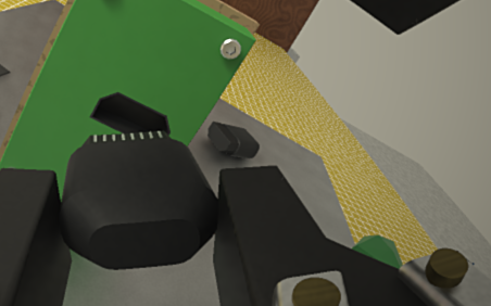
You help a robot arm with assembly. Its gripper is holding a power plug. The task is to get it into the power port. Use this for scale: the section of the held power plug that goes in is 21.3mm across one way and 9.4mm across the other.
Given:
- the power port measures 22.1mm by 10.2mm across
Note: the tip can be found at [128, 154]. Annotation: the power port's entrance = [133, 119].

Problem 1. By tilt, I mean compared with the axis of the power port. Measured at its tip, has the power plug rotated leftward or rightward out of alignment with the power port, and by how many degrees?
Leftward, 6°
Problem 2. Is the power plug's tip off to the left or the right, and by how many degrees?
The left, 6°
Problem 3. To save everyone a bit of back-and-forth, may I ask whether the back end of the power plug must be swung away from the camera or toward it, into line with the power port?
Away
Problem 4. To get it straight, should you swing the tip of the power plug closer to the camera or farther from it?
closer
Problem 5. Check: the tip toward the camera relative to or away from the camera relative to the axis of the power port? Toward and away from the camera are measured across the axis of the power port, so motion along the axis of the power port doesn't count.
toward
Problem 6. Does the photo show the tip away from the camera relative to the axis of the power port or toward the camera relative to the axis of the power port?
toward
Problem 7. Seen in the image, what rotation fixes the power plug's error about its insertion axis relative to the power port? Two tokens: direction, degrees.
clockwise 30
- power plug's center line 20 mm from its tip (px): [136, 200]
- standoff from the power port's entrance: 35 mm
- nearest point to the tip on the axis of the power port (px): [127, 192]
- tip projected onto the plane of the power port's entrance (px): [134, 87]
